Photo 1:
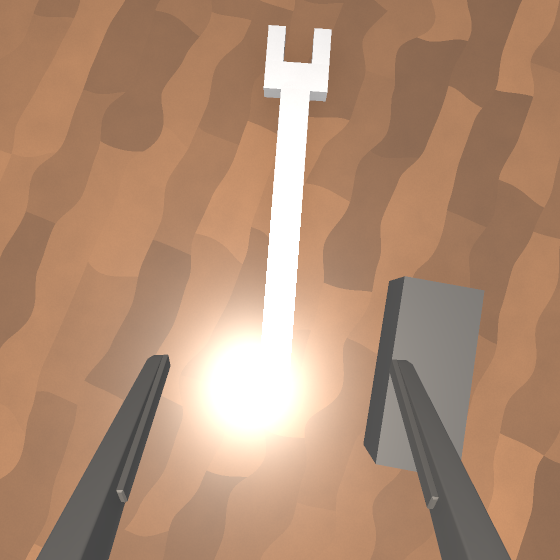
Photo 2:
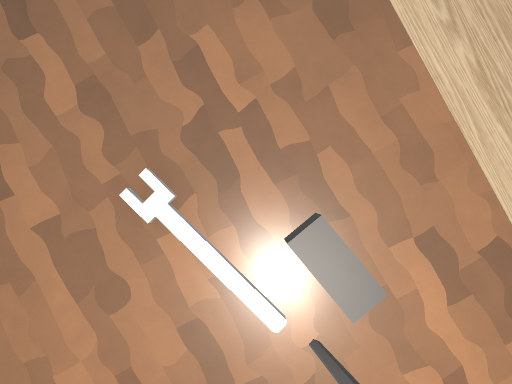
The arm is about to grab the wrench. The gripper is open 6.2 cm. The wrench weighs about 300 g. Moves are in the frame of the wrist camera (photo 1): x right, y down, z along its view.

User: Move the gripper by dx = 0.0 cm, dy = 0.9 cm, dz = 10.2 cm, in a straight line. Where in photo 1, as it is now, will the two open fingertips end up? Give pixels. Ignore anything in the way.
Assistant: (222, 338) and (338, 340)

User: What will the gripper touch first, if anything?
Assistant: Nothing

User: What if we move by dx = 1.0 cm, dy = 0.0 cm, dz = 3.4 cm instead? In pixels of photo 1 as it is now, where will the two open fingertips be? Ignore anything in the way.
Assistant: (223, 341) and (393, 344)

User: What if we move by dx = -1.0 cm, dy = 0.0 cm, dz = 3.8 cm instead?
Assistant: (171, 339) and (335, 342)

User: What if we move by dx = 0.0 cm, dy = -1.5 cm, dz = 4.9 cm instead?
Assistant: (203, 299) and (356, 302)

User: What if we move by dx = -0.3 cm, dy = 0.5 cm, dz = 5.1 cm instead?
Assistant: (197, 346) and (349, 349)

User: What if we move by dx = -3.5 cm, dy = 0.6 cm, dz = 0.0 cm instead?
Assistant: (44, 379) and (264, 384)

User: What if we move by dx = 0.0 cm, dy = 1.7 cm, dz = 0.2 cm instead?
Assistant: (171, 419) and (388, 423)

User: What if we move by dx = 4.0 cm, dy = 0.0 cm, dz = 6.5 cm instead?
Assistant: (301, 330) and (440, 333)
